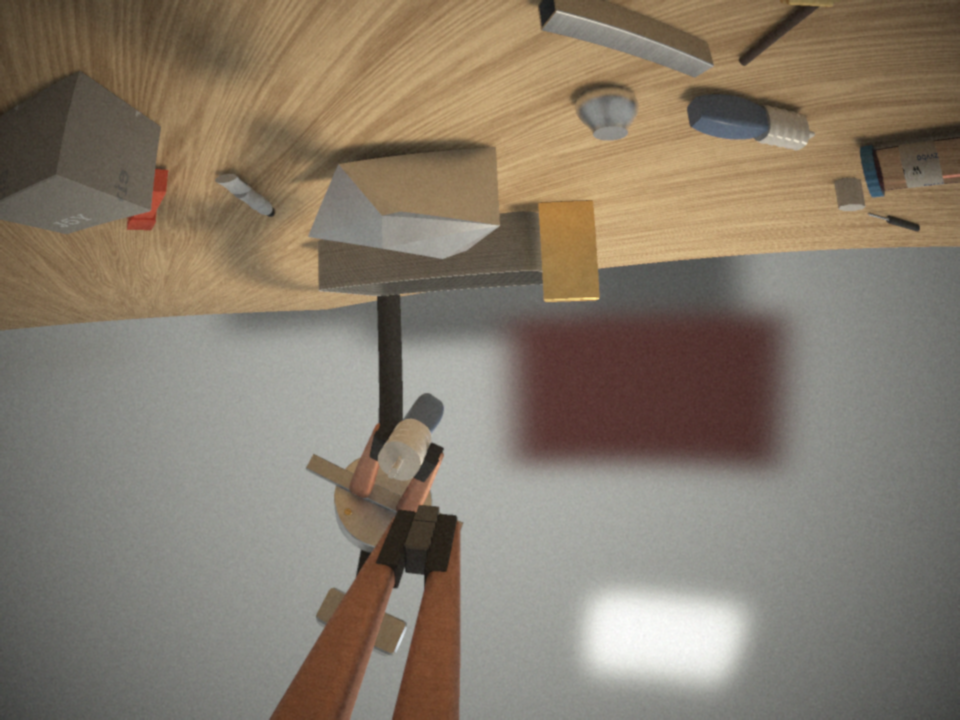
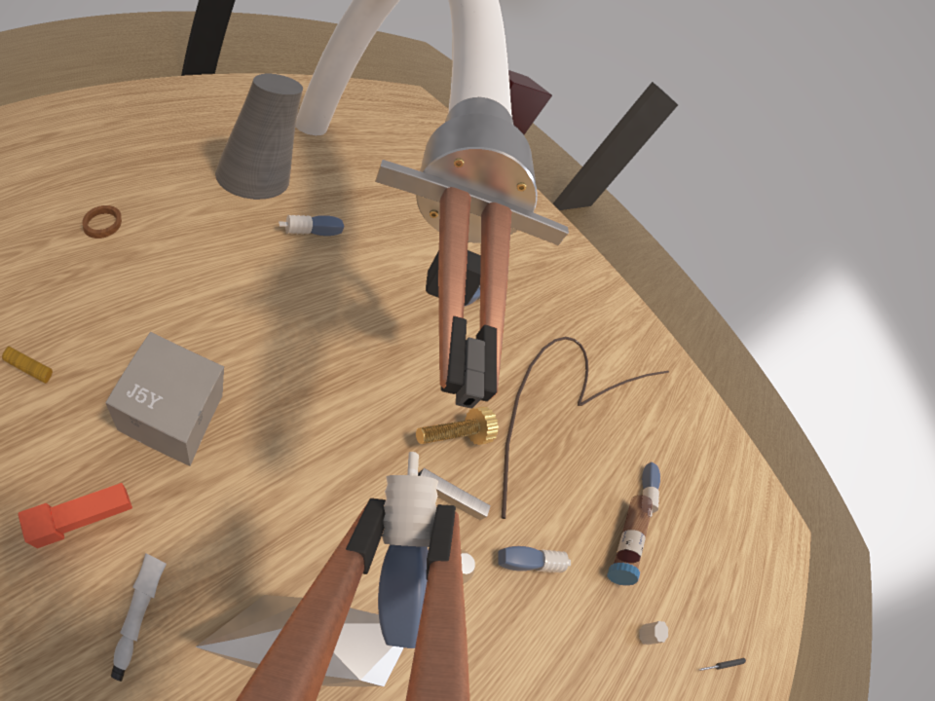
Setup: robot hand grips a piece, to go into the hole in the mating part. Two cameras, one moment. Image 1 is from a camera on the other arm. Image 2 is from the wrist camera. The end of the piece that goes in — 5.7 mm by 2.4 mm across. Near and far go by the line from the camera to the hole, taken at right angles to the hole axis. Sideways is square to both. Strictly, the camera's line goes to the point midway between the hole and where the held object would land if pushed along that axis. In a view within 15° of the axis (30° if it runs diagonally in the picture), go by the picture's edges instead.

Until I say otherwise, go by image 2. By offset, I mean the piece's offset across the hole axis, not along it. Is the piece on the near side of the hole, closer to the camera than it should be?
Yes
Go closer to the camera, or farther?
Farther.
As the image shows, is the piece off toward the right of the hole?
No
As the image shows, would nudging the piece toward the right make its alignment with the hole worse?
No
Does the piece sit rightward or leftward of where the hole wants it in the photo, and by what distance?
Leftward, 17 mm
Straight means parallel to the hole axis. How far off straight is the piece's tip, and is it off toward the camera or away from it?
8°, toward the camera
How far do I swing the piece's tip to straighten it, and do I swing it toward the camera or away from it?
8°, away from the camera
